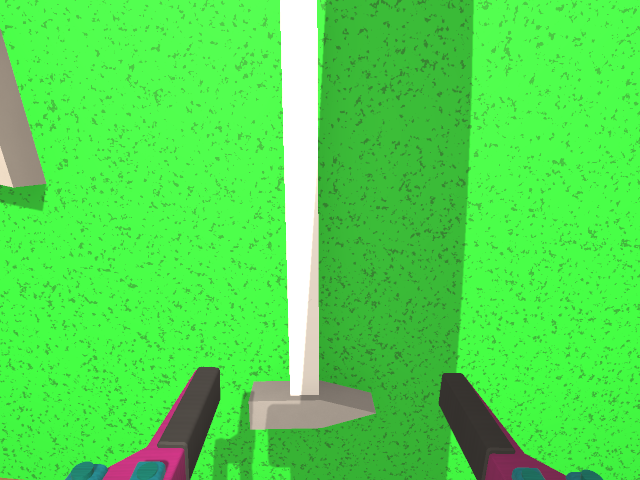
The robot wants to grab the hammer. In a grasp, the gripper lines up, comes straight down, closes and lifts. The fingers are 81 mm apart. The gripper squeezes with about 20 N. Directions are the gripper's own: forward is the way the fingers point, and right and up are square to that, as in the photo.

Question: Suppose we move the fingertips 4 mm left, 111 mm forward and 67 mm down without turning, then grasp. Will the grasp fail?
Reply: No.

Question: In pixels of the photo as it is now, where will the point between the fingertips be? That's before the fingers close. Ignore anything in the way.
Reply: [312, 371]

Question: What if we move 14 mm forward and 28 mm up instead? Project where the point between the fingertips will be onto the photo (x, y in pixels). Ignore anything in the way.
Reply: [332, 300]

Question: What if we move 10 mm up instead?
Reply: [332, 361]
